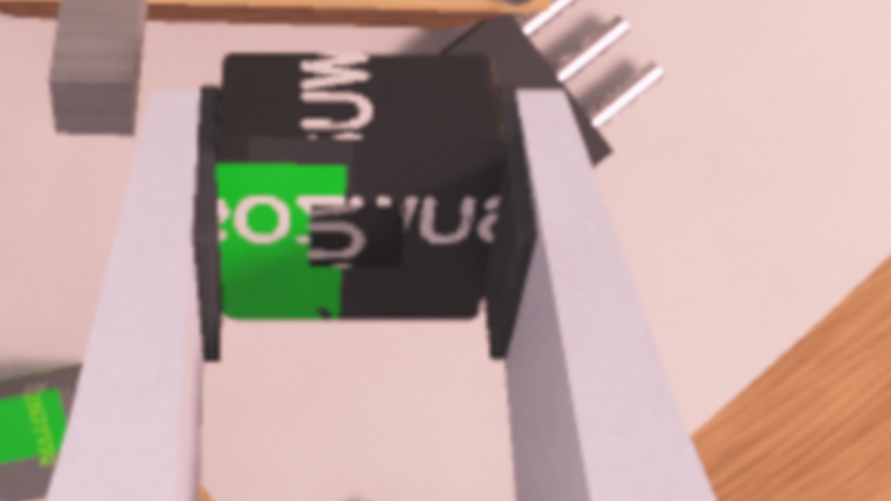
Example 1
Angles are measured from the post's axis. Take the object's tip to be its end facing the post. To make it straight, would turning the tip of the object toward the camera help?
Yes
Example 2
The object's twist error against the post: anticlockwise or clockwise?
The twist error is anticlockwise.
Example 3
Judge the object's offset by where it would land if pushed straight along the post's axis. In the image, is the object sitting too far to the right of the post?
Yes
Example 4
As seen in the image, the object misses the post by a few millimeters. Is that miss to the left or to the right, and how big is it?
To the right, 20.7 mm
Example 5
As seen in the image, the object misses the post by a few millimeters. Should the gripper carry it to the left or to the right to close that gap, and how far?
To the left, 20.7 mm
